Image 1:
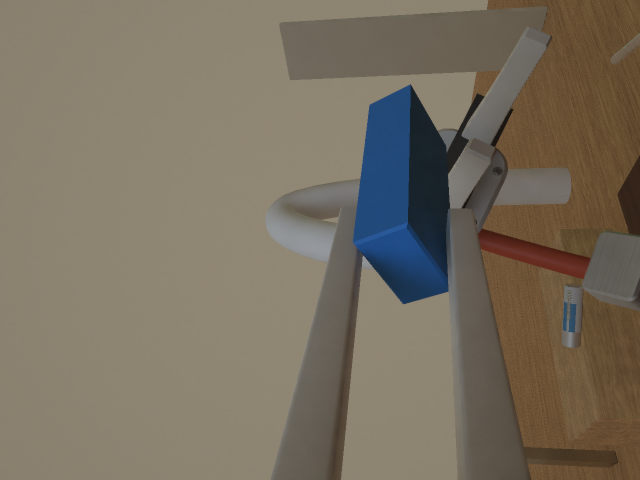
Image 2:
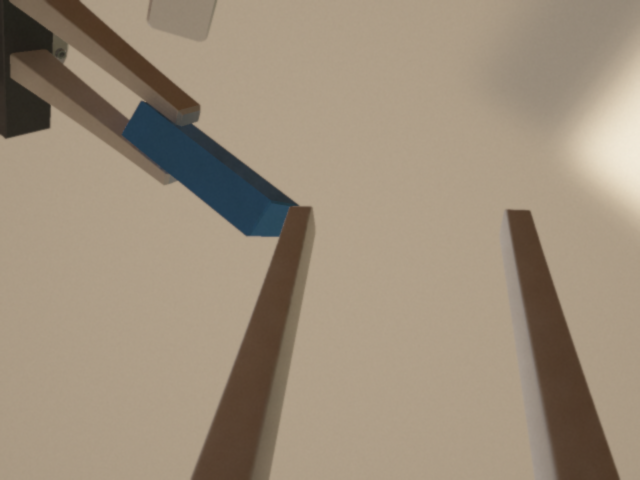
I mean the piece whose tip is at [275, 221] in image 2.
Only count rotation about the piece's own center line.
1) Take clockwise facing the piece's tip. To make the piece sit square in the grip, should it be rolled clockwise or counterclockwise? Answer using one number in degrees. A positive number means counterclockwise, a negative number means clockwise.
28
